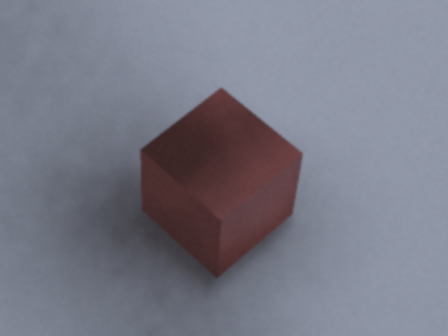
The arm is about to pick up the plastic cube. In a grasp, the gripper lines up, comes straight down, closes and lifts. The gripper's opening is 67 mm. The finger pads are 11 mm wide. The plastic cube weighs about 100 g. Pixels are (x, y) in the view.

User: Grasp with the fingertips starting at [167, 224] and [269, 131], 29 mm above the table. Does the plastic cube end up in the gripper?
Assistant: Yes
